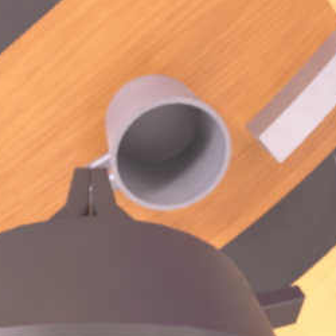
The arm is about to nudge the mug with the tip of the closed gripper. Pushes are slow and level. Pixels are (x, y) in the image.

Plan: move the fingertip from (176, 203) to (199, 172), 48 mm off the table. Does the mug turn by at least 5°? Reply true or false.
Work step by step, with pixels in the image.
In the image, it goes mostly up.
The center of mass is at (153, 138). Projected to the push's height, it's at (157, 146).
The push's line passes right of the center of mass.
Pushing up, right of the center of mass, turns it counterclockwise.
Answer: true
